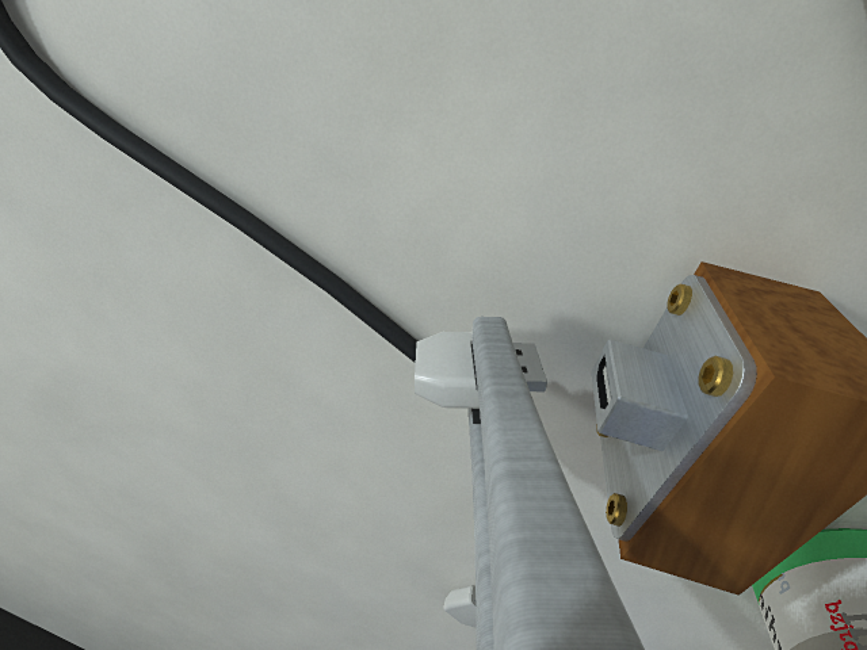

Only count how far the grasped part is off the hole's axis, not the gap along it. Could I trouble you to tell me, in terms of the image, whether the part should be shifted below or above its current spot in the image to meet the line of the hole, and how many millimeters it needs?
Above, 0.8 mm
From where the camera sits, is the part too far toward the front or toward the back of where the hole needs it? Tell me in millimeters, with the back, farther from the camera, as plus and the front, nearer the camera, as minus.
+3.2 mm
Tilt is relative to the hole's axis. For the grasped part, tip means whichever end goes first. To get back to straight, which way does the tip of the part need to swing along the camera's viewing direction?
Toward the camera
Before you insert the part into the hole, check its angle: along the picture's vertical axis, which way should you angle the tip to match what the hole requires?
Down
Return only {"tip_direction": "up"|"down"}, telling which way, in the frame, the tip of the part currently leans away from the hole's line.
{"tip_direction": "up"}
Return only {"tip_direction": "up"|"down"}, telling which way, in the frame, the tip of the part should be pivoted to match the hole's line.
{"tip_direction": "down"}
